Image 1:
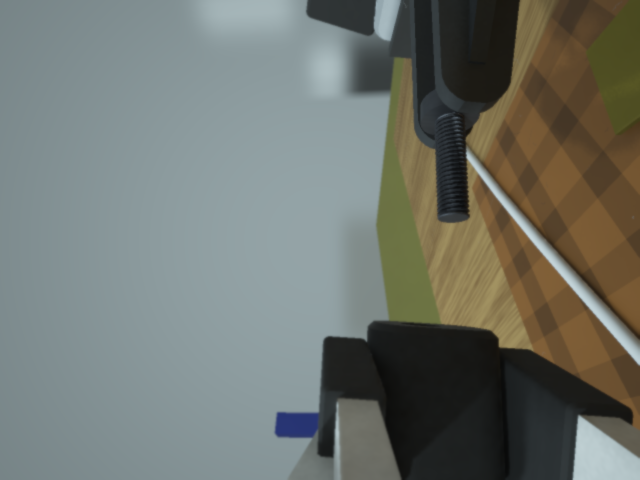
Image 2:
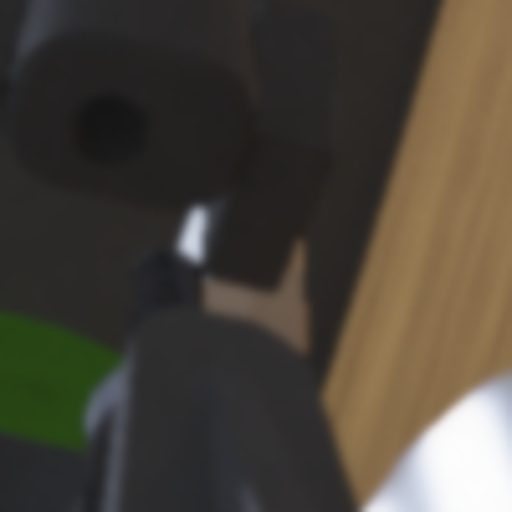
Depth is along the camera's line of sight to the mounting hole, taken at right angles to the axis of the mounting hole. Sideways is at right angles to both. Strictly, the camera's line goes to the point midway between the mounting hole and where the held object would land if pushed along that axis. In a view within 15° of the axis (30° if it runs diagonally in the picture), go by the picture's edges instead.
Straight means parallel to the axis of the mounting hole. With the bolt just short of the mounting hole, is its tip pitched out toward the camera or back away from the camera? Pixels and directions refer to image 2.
Back away from the camera
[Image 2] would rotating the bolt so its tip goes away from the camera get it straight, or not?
no
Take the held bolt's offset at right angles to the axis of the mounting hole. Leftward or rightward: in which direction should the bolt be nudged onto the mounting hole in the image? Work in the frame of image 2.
Leftward
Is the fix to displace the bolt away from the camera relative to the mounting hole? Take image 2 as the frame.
No
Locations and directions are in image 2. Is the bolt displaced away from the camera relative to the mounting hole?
Yes
